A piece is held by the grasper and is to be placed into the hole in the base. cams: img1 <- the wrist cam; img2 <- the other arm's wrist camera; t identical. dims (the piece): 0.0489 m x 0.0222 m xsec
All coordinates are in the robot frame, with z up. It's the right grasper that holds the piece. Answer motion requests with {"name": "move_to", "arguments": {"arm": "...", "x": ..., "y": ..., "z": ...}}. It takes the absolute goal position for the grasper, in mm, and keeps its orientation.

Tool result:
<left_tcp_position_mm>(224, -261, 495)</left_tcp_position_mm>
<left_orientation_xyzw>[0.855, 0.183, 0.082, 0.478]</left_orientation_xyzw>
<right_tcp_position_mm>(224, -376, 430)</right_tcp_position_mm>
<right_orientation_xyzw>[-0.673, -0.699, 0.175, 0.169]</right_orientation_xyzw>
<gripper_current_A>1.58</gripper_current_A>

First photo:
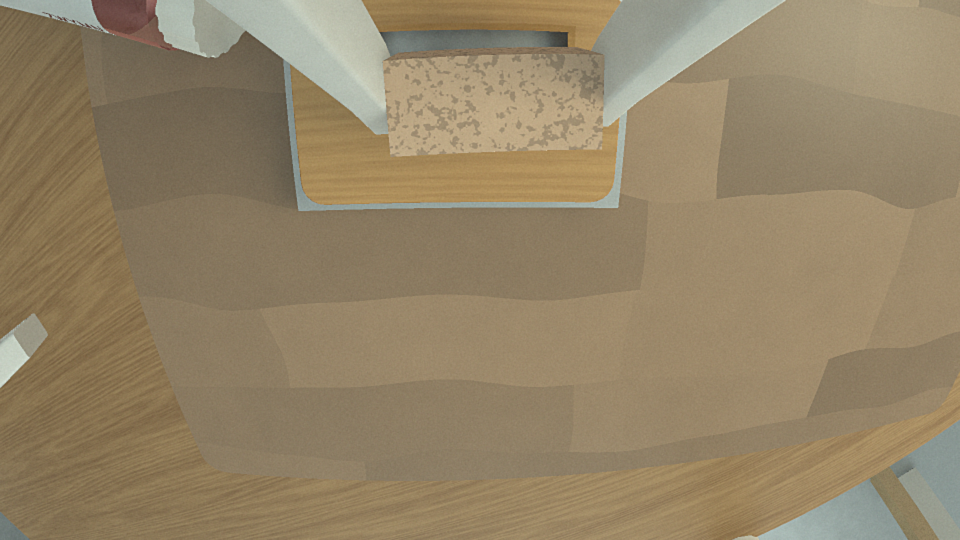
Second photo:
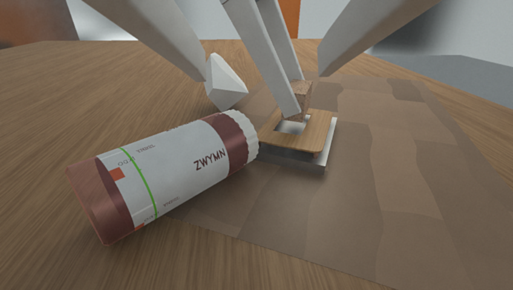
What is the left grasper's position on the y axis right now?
-261 mm

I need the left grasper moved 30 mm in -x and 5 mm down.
{"name": "move_to", "arguments": {"arm": "left", "x": 194, "y": -261, "z": 490}}

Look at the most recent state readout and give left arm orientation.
[0.855, 0.183, 0.082, 0.478]
